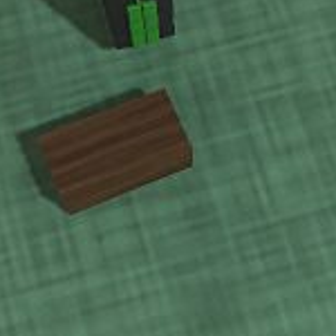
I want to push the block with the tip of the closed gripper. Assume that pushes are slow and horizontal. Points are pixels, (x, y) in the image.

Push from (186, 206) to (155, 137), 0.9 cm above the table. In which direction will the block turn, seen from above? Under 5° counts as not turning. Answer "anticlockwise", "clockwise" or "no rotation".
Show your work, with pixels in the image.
In the image, it goes mostly up.
The center of mass is at (116, 152).
The push's line passes right of the center of mass.
Pushing up, right of the center of mass, turns it counterclockwise.
Answer: anticlockwise
